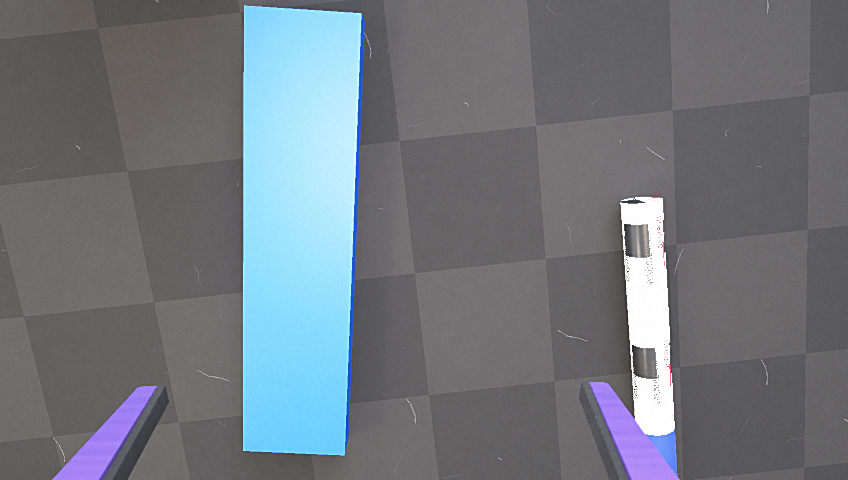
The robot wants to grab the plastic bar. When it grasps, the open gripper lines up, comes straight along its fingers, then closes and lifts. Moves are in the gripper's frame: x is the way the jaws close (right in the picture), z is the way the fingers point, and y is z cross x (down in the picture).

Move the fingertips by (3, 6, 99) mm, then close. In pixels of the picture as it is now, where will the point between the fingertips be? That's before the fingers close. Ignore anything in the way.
(395, 241)

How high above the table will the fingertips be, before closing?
7 mm

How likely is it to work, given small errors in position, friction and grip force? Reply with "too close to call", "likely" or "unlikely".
unlikely
